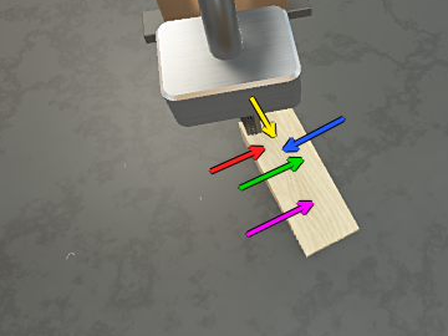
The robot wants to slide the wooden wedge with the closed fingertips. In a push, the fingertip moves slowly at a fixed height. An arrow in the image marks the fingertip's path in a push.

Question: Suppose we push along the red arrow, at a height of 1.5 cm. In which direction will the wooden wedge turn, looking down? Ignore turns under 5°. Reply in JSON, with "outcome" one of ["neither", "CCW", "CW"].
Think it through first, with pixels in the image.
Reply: The push goes from (211, 171) to (262, 148).
In the image, it goes mostly right.
The center of mass is at (288, 162). Projected to the push's height, it's at (287, 158).
The push's line passes above the center of mass.
Pushing right, above the center of mass, turns it clockwise.
Answer: {"outcome": "CW"}
